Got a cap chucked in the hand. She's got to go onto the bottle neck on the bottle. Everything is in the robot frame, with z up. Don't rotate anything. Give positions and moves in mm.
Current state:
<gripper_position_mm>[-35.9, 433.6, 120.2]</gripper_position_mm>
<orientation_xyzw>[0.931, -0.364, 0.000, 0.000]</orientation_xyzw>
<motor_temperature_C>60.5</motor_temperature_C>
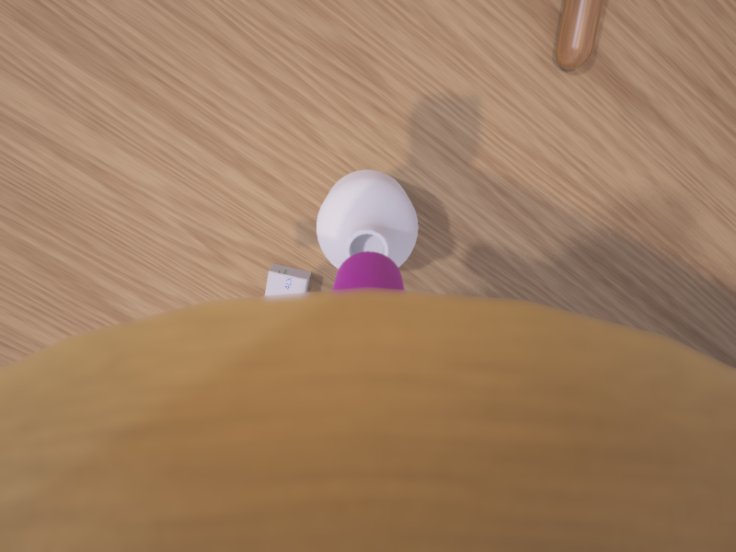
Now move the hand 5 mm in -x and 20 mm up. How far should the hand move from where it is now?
[-5.0, 0.0, 20.0]
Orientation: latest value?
[0.931, -0.364, 0.000, 0.000]
